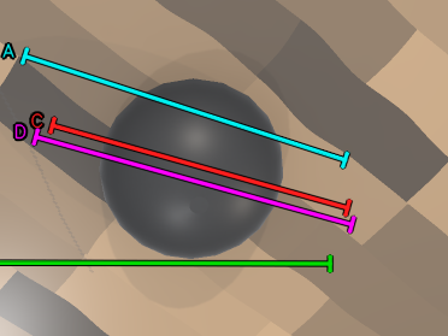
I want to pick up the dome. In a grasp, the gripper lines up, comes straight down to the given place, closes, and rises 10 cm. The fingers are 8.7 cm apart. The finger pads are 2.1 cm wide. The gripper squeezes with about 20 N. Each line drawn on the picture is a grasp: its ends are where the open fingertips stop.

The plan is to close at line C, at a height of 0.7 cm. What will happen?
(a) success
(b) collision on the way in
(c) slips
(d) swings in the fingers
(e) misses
a
